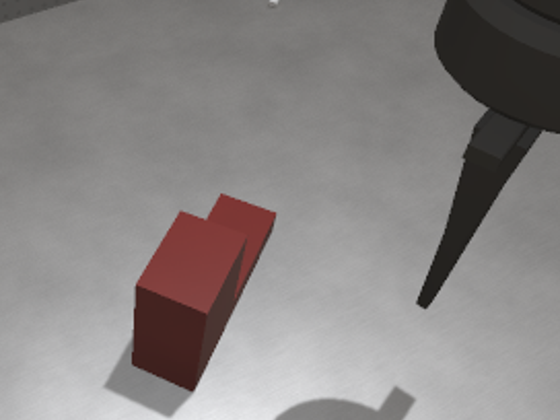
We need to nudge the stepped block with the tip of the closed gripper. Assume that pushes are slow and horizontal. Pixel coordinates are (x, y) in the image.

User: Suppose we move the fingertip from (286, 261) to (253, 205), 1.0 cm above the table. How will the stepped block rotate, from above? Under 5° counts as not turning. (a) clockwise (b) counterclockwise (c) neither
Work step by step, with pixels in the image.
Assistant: In the image, it goes mostly up.
The center of mass is at (197, 289). Projected to the push's height, it's at (194, 309).
The push's line passes right of the center of mass.
Pushing up, right of the center of mass, turns it counterclockwise.
Answer: b
